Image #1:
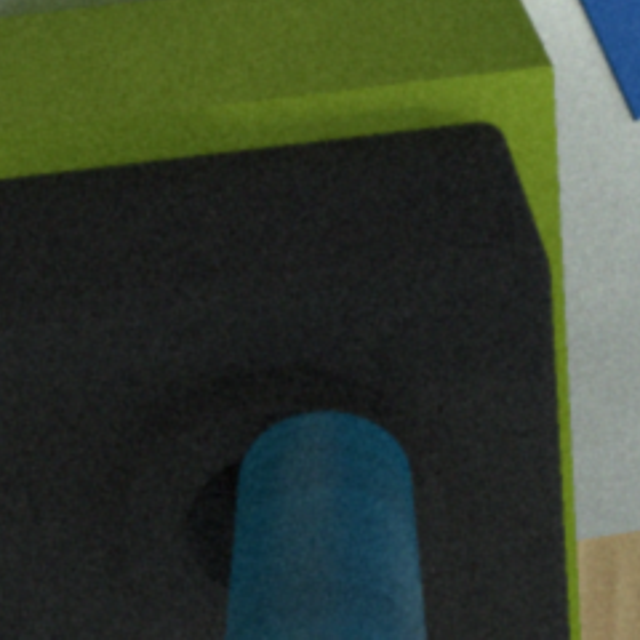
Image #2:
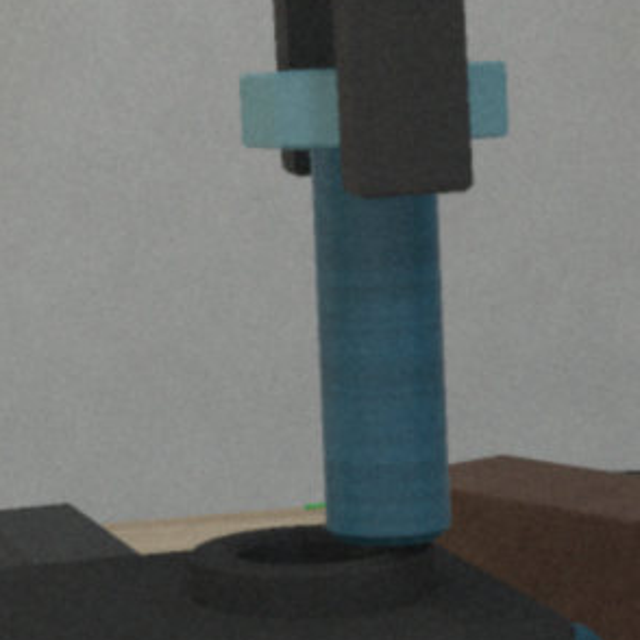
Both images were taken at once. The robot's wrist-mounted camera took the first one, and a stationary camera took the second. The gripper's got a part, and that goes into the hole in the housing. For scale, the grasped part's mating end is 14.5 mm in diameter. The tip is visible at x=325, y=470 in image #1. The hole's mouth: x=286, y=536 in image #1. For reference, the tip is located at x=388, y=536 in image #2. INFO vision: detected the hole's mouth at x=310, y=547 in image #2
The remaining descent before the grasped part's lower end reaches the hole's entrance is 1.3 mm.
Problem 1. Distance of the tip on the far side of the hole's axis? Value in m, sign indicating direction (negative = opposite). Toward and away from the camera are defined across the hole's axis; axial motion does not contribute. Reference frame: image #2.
-0.0019

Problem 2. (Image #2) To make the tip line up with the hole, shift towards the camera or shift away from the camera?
Away

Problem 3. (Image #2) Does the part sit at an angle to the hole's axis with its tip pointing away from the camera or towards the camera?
Towards

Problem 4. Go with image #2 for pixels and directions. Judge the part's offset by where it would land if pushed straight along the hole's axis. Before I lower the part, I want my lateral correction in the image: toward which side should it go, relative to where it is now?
The left.

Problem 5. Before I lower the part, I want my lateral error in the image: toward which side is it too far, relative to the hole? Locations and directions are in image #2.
The right.

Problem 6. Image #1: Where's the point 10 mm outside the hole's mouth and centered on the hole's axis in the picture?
x=286, y=632

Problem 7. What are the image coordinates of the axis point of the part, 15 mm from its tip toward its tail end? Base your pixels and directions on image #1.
x=325, y=615

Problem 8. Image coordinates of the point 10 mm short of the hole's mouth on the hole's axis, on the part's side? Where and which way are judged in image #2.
x=305, y=464

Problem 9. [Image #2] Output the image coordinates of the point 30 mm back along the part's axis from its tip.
x=378, y=283

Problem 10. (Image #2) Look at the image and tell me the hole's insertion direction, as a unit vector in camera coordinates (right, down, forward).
[0.07, 0.99, 0.10]

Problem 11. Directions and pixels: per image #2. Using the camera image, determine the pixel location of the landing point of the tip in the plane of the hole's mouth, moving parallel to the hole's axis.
x=389, y=547

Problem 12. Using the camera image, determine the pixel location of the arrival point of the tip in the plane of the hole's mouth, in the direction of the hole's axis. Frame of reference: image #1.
x=324, y=459

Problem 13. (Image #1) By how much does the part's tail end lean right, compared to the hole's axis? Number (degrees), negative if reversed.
-2

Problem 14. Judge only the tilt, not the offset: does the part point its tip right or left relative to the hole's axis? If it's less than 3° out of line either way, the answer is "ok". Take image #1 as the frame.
ok
